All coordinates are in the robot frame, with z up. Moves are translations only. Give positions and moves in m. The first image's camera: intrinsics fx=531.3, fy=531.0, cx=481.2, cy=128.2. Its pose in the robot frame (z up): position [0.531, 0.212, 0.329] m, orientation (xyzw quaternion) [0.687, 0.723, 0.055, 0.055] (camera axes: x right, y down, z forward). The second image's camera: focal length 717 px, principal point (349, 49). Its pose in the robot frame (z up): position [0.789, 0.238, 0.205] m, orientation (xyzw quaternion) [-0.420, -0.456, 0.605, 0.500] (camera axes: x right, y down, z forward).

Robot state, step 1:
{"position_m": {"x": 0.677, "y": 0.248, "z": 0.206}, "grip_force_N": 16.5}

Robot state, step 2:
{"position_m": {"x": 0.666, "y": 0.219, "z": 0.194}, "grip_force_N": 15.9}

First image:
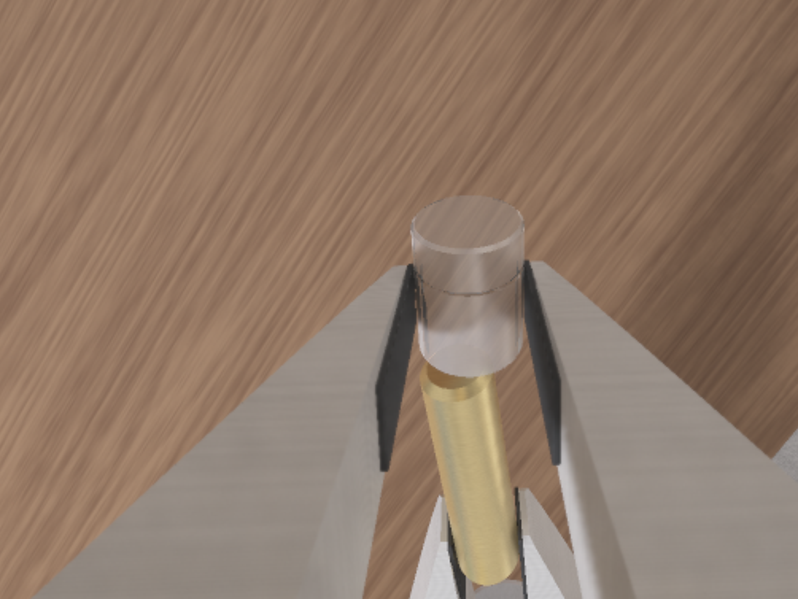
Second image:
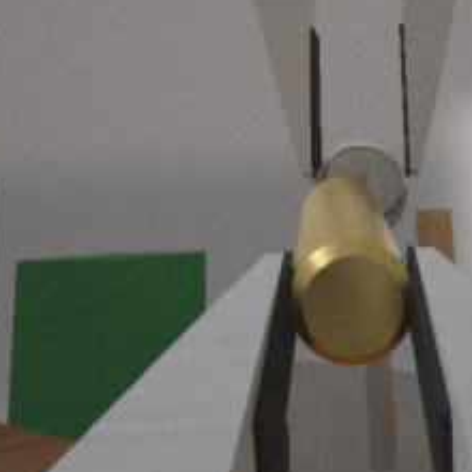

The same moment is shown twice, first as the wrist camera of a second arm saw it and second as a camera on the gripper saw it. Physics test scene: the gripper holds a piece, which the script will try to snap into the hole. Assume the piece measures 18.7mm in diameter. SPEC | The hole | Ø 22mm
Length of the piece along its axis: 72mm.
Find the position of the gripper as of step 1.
{"x": 0.677, "y": 0.248, "z": 0.206}
